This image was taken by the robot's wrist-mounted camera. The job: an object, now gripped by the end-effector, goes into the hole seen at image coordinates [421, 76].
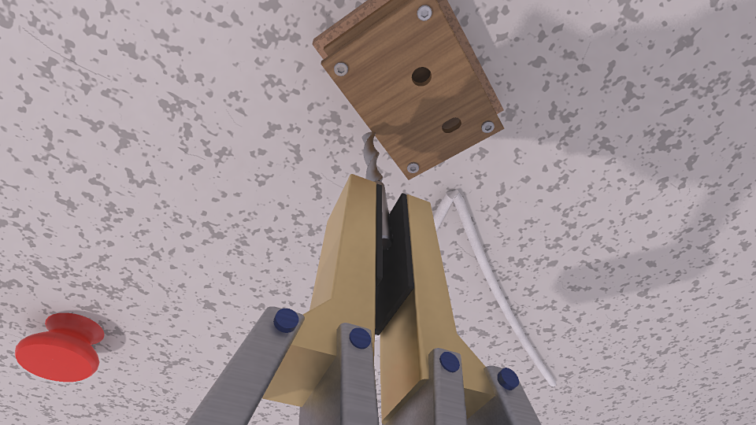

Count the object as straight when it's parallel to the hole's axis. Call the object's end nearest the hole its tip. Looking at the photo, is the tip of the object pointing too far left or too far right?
It's pointing too far left.
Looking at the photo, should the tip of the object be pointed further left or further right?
It should be pointed further right.
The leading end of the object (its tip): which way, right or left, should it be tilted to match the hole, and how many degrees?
Right, 3°
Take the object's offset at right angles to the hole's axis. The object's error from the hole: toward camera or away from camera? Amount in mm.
Away from camera, 19 mm.
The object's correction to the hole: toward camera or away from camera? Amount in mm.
Toward camera, 19 mm.
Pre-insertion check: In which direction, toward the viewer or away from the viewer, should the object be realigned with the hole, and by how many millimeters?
Toward the viewer, 19 mm
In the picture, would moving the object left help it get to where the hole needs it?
No
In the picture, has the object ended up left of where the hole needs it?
Yes
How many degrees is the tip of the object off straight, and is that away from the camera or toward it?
2°, toward the camera
